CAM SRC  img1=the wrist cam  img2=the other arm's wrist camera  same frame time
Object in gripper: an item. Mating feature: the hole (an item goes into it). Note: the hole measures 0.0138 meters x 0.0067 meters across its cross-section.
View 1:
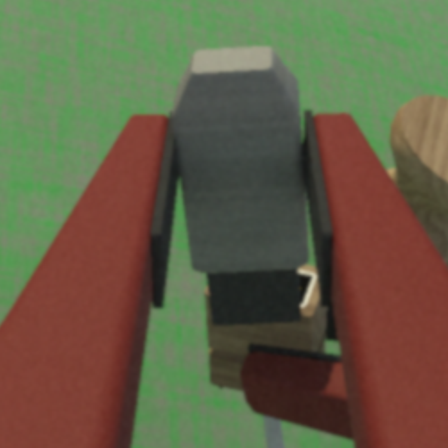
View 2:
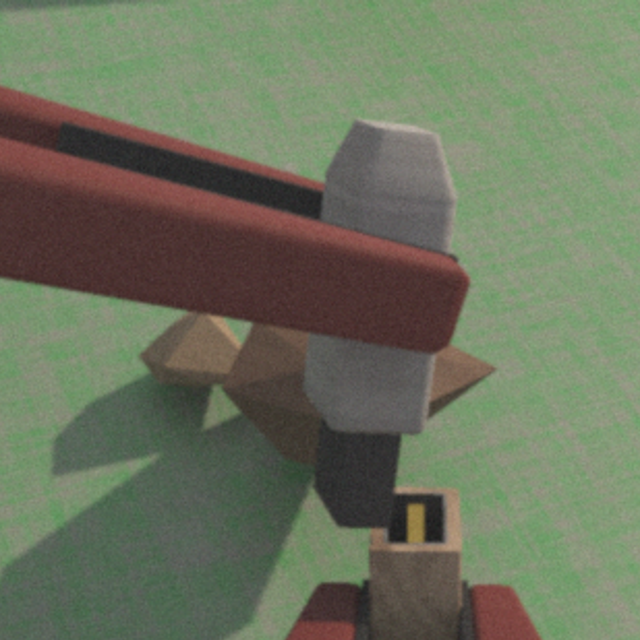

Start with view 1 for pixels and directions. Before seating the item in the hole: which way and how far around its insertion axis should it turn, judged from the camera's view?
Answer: clockwise 16°
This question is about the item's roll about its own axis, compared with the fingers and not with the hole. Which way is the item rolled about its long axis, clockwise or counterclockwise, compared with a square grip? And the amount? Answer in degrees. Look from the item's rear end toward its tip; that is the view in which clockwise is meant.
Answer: Clockwise, 2°
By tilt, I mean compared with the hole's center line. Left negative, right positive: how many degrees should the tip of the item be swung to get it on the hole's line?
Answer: -3°
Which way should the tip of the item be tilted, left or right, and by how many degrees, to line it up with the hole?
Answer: Left, 3 degrees
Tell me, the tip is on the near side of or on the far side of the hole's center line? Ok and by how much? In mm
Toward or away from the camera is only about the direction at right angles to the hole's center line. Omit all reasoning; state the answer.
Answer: Near side, 7.7 mm
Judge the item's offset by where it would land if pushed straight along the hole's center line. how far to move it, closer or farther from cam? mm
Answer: farther, 7.7 mm
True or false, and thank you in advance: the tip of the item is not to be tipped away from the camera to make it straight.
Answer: False
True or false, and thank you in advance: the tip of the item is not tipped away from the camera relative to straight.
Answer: True
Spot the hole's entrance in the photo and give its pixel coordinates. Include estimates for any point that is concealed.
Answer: (266, 281)
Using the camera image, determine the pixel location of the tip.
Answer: (257, 311)
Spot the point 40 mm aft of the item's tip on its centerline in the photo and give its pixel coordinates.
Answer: (234, 82)
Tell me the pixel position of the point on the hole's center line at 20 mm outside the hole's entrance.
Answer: (265, 187)
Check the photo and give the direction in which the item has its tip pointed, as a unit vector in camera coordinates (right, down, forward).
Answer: [0.07, 0.87, 0.49]
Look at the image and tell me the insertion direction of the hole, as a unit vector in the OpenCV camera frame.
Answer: [0.01, 0.79, 0.61]
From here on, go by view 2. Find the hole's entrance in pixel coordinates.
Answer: (416, 517)
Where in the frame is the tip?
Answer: (350, 508)
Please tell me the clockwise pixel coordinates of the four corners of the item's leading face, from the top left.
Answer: (312, 488), (362, 490), (390, 529), (336, 528)
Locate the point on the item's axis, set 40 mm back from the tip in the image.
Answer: (392, 160)
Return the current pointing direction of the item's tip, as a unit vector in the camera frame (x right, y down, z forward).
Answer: [-0.13, 0.92, 0.36]
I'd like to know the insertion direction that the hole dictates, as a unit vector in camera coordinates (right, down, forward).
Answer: [-0.02, 0.89, 0.45]
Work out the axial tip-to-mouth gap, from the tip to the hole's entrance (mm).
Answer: 1.4 mm
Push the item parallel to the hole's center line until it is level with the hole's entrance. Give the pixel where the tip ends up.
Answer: (350, 519)
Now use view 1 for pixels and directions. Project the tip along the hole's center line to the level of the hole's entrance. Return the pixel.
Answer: (257, 318)
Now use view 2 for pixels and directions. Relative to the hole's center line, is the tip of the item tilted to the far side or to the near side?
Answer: Near side
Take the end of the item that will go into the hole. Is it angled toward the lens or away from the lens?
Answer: Toward the lens
